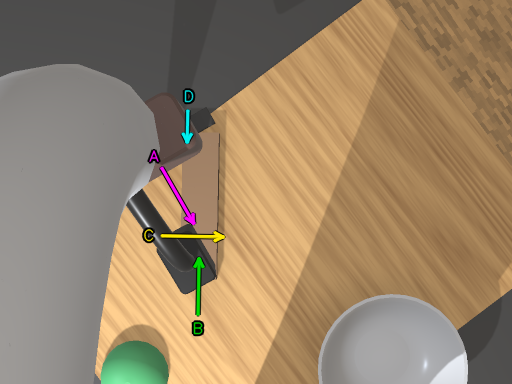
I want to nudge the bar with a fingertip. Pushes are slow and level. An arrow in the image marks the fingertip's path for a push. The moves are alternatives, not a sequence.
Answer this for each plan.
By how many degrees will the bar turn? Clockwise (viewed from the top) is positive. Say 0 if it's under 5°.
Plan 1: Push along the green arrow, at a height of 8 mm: 0
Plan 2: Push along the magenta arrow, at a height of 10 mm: -9
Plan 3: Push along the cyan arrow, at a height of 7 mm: 0
